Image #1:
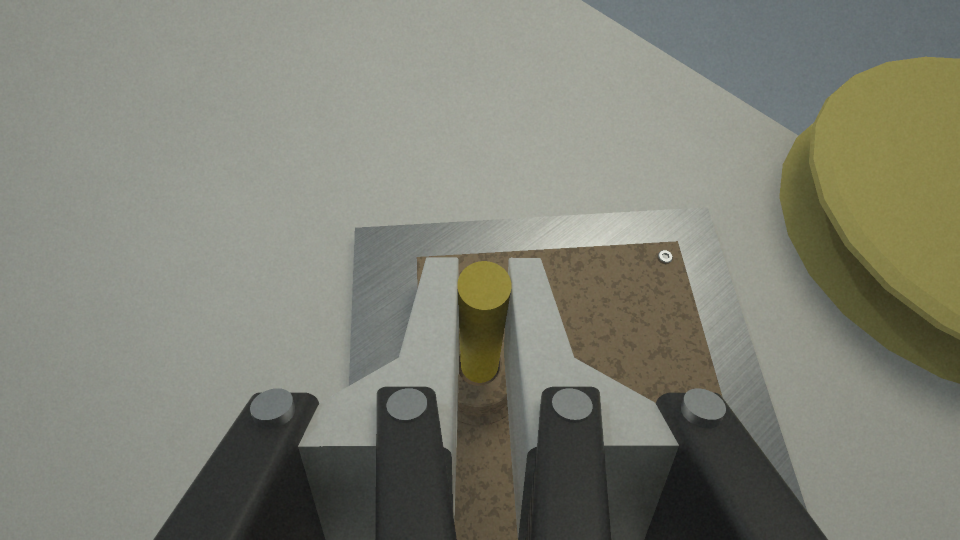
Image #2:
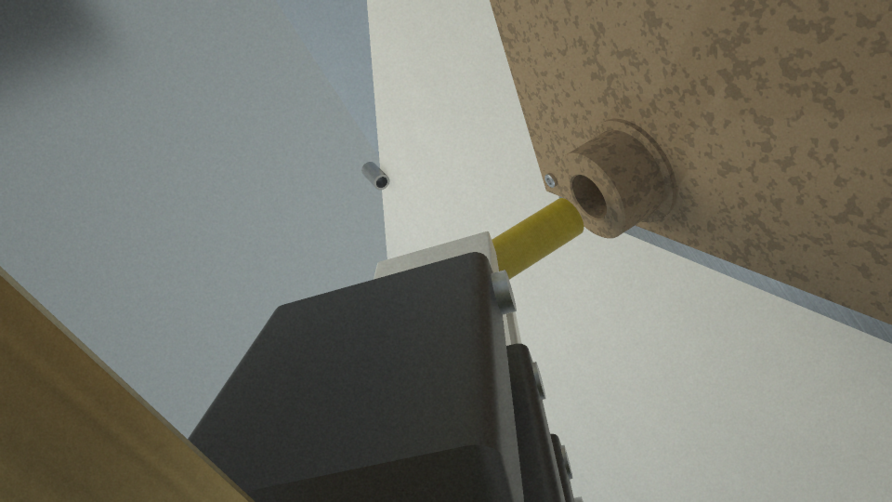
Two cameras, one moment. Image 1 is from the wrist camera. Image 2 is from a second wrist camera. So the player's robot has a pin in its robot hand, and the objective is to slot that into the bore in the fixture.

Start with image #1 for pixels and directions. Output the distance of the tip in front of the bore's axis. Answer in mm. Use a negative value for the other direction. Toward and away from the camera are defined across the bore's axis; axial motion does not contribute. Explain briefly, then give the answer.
Image #1: tip at (479, 364), bore at (478, 364)
Image #2: tip at (569, 216), bore at (587, 197)
Let g be the gap along the axis, d the offset away from image #1's camera, and s the offset to the right in image #1
s ≈ 0.2 mm
In image #1 it looks -0.1 mm out along the axis: 0.3 g + 0.95 d = -0.1
In image #2 it looks 5.0 mm out along the axis: 0.87 g + 0.37 d - 0.32 s = 5.0
Solving: g = 6.8 mm, d = -2.2 mm
Answer: 2.2

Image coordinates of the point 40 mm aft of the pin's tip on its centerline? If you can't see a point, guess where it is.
(484, 289)

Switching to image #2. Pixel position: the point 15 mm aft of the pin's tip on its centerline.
(510, 253)

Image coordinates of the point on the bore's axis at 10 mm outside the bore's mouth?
(550, 221)

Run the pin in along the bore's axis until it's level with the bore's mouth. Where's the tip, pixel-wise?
(594, 200)

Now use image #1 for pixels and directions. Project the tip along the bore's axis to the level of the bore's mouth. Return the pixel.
(479, 372)
